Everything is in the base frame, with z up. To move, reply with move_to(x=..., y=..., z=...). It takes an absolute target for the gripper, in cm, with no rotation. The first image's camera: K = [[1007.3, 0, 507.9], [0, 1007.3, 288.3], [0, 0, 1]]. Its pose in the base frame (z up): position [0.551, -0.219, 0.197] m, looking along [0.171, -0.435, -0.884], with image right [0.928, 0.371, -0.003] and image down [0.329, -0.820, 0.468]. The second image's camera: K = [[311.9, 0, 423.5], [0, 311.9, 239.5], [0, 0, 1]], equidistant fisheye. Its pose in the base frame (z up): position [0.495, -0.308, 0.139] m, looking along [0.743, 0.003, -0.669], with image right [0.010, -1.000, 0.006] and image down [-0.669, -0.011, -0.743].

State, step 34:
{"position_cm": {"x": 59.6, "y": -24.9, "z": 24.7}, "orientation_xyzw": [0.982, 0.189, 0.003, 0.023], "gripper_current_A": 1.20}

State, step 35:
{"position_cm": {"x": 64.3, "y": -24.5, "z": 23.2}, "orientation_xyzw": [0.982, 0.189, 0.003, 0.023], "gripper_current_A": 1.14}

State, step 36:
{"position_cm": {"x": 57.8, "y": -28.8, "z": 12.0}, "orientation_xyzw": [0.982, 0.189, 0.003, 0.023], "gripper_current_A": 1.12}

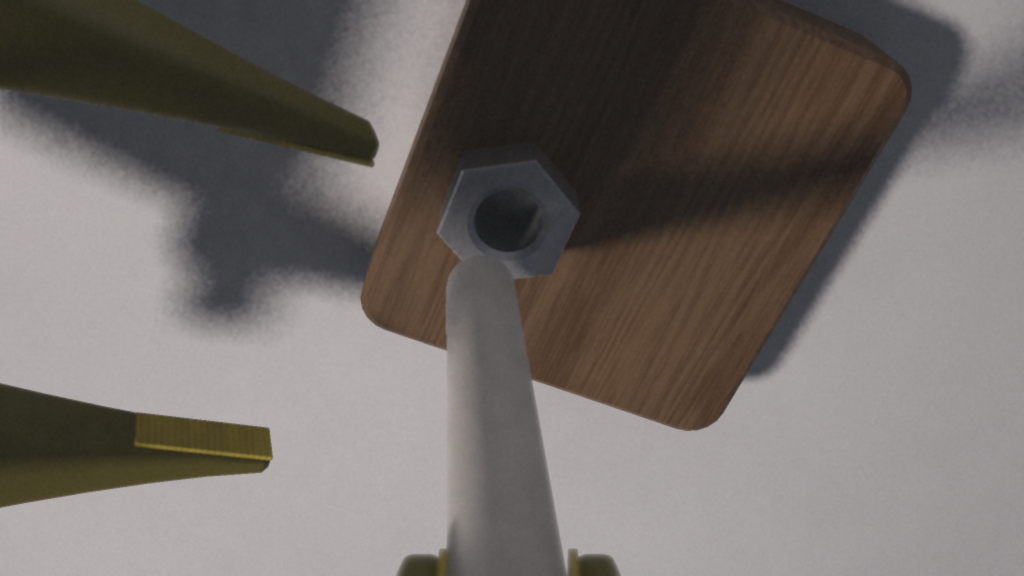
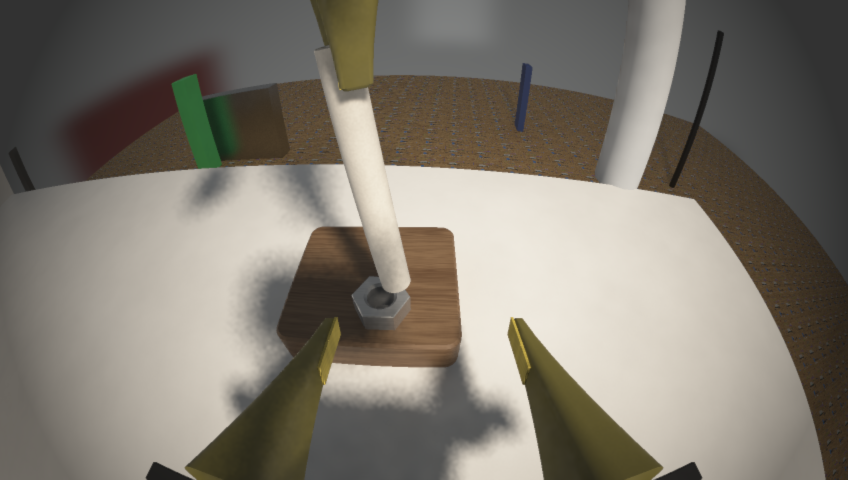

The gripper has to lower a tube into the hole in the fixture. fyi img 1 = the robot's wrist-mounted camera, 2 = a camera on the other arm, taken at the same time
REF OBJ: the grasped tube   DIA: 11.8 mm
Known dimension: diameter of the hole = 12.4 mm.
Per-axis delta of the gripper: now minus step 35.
{"x": -6.5, "y": -4.3, "z": -11.2}
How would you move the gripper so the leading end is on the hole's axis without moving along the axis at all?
move_to(x=58.0, y=-28.0, z=12.0)
